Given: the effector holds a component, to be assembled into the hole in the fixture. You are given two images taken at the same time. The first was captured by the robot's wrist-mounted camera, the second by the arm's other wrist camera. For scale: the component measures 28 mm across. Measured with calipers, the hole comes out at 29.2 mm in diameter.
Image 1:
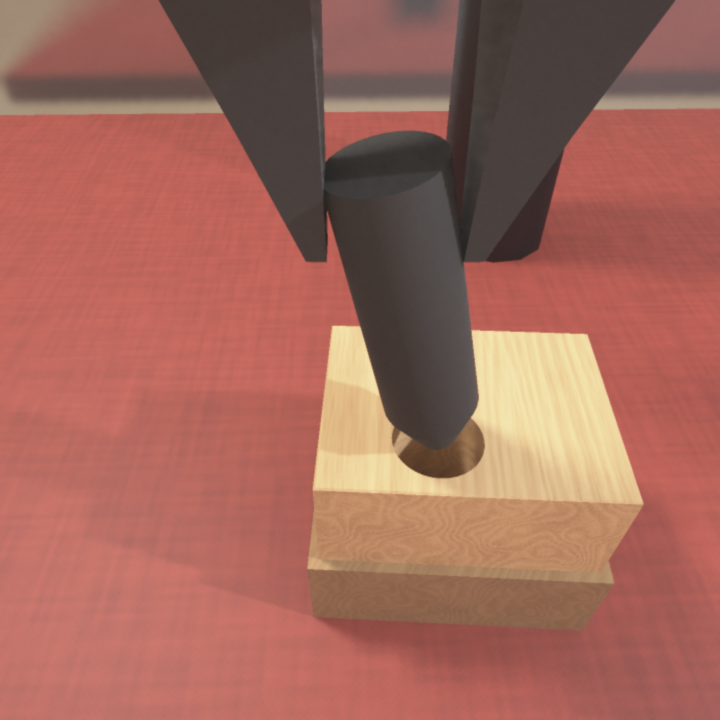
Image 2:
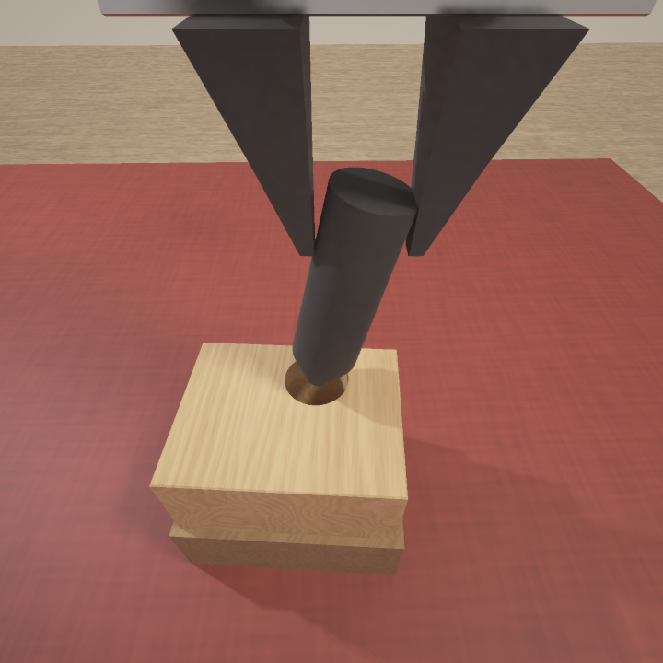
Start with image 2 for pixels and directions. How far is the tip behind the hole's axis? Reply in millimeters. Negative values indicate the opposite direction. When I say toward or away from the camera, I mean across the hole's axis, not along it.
-0.1

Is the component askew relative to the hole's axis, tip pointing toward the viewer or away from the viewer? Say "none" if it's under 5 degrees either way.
none

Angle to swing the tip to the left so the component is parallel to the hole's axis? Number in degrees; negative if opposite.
-12

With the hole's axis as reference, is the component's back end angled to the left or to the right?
right
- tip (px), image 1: (437, 434)
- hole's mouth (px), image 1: (438, 439)
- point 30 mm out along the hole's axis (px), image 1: (448, 373)
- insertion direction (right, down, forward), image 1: [0.00, 0.71, 0.71]
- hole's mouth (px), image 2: (316, 378)
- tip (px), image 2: (317, 375)
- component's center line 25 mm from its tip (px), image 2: (328, 338)
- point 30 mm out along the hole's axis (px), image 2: (314, 333)
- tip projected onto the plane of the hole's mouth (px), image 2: (317, 378)
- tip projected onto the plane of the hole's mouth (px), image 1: (436, 439)

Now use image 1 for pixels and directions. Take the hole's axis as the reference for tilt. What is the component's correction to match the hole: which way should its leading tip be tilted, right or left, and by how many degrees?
Left, 12 degrees

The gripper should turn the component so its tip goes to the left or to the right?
So the tip goes to the left.
